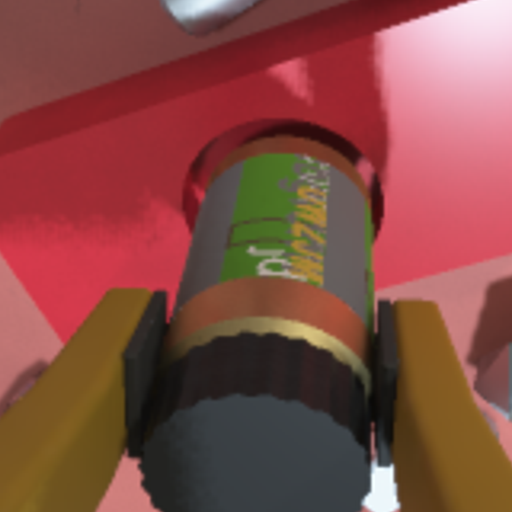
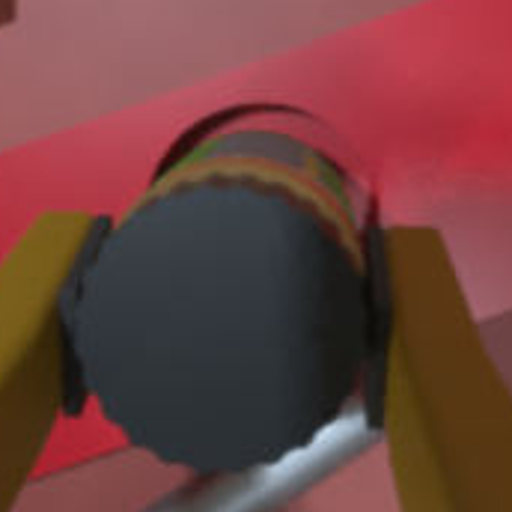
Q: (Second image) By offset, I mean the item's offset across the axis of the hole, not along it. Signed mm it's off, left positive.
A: 1.0 mm
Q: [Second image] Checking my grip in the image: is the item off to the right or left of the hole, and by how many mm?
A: Left, 1.0 mm
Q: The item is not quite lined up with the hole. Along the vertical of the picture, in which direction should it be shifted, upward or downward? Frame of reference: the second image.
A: Upward
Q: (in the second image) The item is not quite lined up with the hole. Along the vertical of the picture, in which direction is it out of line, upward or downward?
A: Downward
